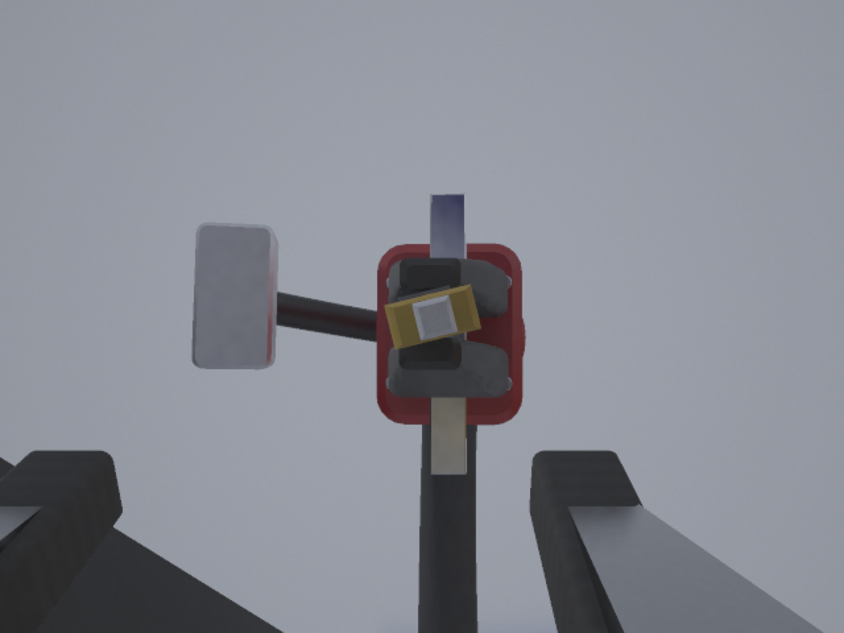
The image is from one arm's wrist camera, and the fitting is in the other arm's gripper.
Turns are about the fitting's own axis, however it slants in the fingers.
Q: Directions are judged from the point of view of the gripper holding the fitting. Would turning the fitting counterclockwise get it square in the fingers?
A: Yes

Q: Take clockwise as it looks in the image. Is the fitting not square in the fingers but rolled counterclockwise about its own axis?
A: Yes

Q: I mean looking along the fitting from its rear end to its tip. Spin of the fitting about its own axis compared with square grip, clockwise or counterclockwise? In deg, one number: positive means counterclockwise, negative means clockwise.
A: -14

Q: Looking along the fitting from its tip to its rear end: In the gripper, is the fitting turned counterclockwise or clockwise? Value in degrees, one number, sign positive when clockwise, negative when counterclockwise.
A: -14
